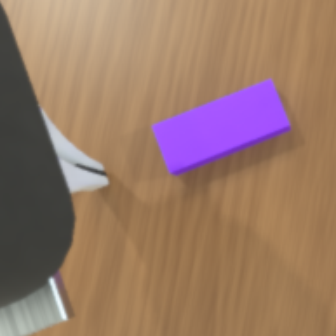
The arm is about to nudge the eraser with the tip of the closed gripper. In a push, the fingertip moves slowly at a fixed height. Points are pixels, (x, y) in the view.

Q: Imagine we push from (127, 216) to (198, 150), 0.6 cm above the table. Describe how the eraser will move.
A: It slides along with almost no turn.
